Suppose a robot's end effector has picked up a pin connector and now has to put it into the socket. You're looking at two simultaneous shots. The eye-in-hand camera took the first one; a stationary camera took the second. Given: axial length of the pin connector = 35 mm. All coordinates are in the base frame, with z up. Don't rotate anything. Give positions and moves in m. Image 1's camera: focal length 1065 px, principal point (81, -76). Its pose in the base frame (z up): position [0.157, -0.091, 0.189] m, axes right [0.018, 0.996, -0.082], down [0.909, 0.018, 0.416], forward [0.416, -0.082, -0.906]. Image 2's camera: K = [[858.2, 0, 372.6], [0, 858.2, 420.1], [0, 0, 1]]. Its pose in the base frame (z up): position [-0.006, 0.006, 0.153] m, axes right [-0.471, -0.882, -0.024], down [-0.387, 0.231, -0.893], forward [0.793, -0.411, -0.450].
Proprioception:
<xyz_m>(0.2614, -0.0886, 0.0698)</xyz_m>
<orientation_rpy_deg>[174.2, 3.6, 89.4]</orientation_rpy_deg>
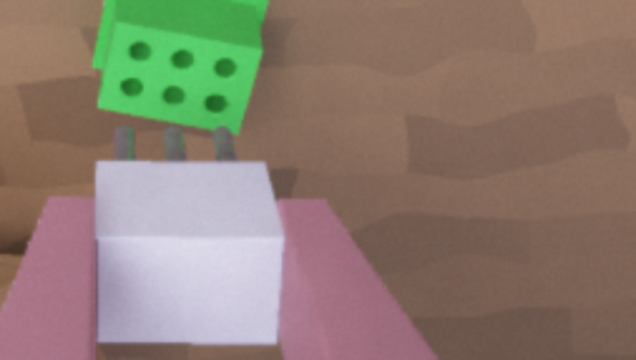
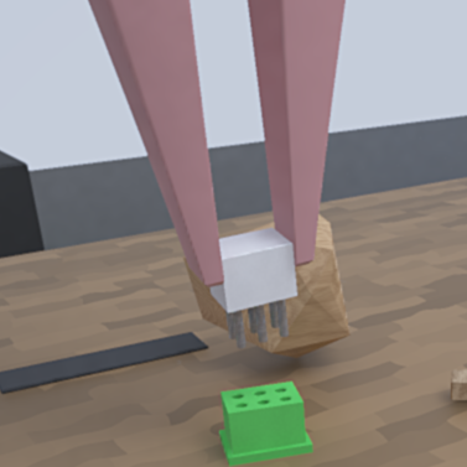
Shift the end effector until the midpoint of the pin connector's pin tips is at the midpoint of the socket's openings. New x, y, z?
(0.2619, -0.0876, 0.0461)
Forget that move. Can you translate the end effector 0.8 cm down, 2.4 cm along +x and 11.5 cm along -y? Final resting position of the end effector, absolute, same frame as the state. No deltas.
(0.2854, -0.2036, 0.0618)
